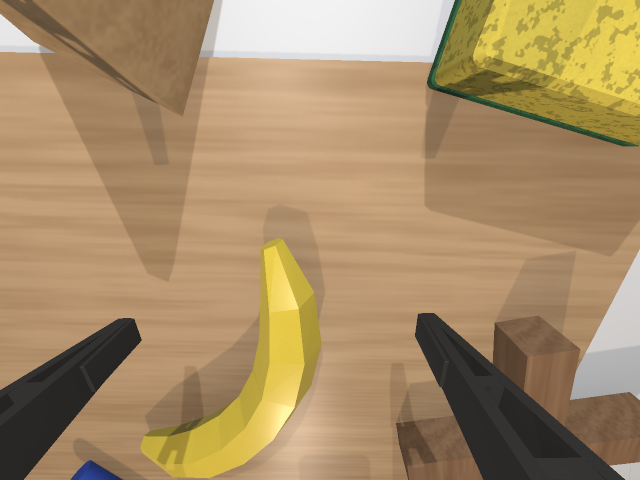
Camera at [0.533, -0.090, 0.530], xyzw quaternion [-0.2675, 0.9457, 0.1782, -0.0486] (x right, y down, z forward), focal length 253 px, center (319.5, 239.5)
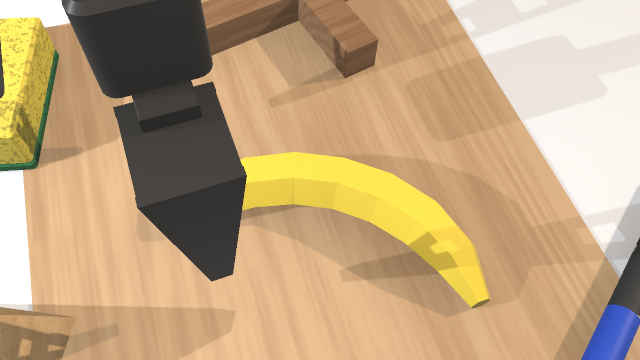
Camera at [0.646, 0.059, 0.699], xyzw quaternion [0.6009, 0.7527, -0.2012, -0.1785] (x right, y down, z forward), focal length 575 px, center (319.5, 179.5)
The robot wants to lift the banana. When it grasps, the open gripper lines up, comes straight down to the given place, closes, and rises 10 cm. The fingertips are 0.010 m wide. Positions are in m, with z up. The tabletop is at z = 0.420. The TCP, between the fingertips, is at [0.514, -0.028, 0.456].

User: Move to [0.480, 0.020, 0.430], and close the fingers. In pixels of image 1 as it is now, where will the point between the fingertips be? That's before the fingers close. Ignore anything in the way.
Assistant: [297, 382]

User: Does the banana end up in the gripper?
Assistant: Yes

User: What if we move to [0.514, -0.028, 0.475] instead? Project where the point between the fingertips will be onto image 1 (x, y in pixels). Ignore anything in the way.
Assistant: [266, 370]

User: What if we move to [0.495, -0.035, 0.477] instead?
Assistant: [334, 385]

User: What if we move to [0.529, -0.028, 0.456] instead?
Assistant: [238, 308]

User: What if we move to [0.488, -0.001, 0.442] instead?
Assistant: [302, 370]

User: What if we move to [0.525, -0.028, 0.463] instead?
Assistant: [243, 326]

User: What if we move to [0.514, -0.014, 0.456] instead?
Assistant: [258, 352]
